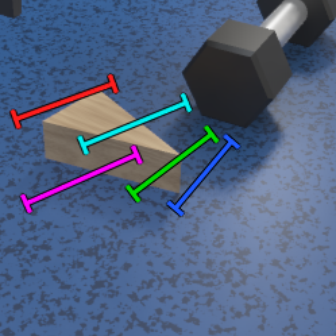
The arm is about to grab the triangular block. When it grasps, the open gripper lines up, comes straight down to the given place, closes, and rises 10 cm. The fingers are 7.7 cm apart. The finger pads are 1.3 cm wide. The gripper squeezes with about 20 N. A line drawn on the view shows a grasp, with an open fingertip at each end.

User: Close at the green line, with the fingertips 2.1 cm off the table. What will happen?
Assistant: It's held firmly, and lifts cleanly.
